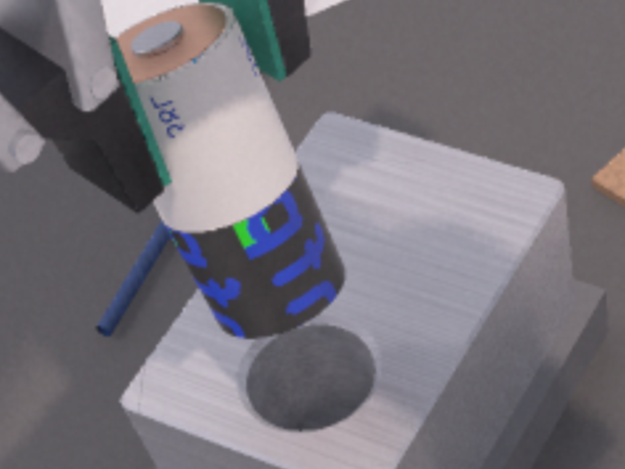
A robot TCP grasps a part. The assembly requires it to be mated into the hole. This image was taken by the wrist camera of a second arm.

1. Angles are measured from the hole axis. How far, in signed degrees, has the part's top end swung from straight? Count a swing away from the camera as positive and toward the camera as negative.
+17.1°
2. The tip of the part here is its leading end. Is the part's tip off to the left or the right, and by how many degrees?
The right, 5.5°
